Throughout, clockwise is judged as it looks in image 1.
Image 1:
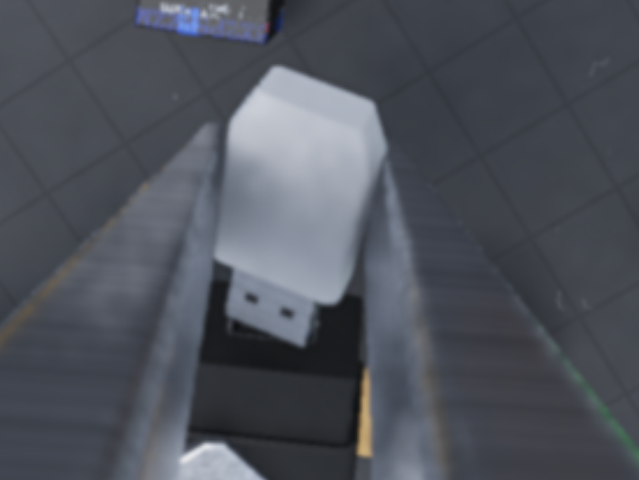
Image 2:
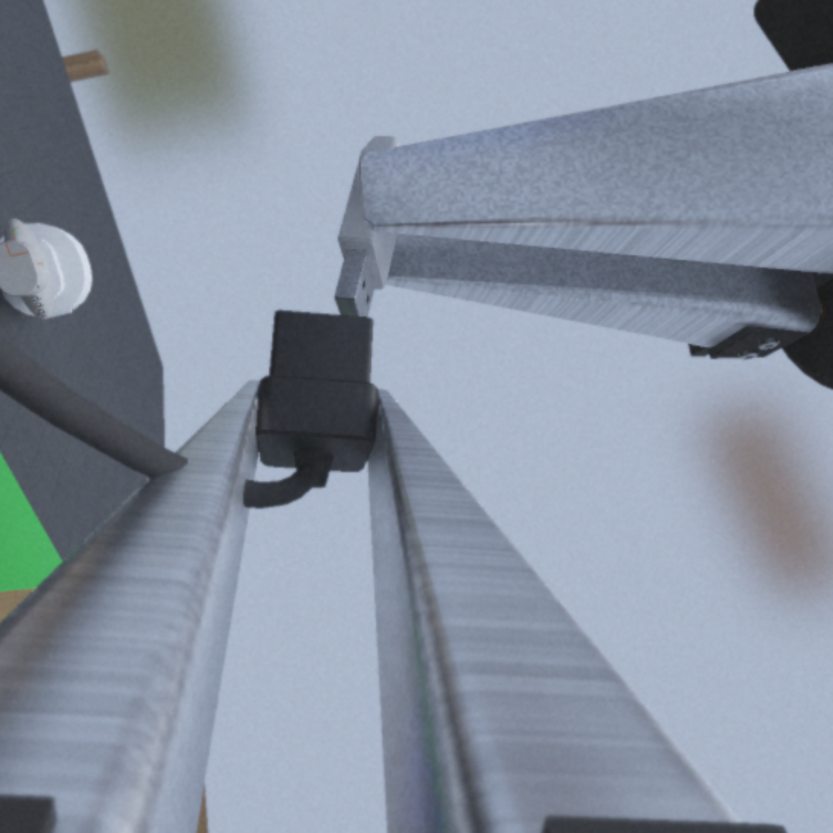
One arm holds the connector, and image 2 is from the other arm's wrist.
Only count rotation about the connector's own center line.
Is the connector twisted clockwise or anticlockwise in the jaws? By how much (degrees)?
clockwise, 19.4 degrees
